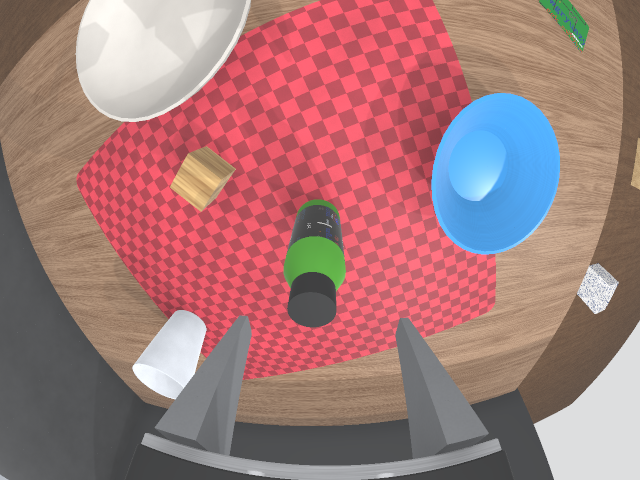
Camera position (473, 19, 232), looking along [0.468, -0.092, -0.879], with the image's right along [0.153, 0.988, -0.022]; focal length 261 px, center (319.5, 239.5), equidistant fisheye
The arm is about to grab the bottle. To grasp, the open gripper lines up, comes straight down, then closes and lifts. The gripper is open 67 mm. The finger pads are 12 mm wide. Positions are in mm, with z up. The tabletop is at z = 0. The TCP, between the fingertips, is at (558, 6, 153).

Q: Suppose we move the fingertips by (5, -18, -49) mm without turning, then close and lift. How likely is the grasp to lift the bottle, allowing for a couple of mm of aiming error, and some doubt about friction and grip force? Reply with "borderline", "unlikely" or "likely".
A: likely

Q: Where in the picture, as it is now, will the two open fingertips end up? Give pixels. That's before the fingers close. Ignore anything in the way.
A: (244, 274) and (352, 276)

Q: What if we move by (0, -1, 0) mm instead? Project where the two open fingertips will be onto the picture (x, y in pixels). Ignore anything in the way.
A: (247, 324) and (394, 326)

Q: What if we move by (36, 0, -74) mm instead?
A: (287, 285) and (375, 286)

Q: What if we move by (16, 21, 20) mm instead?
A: (298, 380) and (447, 372)

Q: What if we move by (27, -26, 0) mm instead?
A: (221, 357) and (345, 365)

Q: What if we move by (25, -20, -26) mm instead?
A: (241, 322) and (353, 326)

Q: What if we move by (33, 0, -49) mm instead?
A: (281, 304) and (381, 305)

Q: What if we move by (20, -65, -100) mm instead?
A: (215, 258) and (290, 260)

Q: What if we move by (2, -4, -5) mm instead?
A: (246, 320) and (387, 322)
